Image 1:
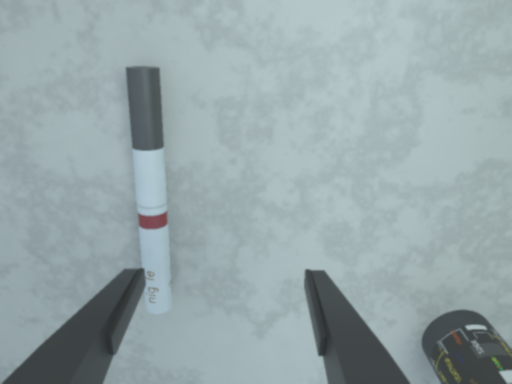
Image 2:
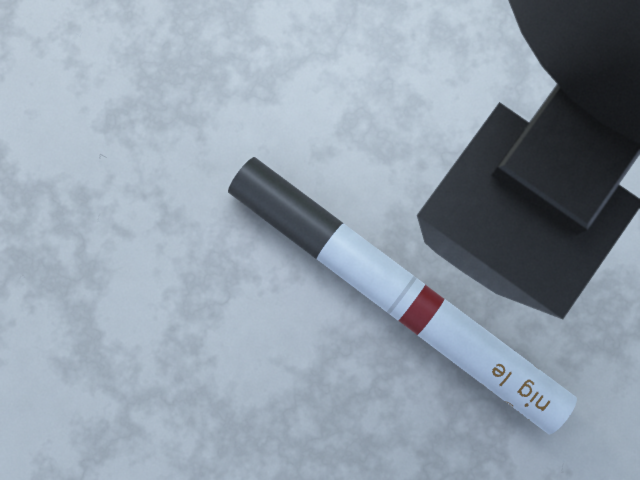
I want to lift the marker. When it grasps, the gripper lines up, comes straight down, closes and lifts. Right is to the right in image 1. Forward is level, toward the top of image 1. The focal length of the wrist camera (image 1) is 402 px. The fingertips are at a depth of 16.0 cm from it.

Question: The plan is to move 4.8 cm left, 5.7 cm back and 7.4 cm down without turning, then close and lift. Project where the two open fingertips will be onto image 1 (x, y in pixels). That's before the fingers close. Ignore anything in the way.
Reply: (106, 289) and (208, 290)

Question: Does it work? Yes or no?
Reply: Yes

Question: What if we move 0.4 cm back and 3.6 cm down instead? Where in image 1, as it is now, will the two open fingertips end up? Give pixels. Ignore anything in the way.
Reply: (165, 240) and (294, 242)

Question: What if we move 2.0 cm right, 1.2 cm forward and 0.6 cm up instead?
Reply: (193, 257) and (362, 259)

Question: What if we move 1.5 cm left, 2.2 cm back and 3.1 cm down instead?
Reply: (135, 280) and (264, 281)

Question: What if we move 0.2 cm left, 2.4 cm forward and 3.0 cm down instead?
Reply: (152, 192) and (293, 194)

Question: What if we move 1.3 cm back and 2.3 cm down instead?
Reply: (160, 273) and (297, 274)

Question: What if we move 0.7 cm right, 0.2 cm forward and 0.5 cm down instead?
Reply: (166, 265) and (320, 266)

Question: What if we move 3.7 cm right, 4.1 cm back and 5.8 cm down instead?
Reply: (243, 281) and (353, 282)
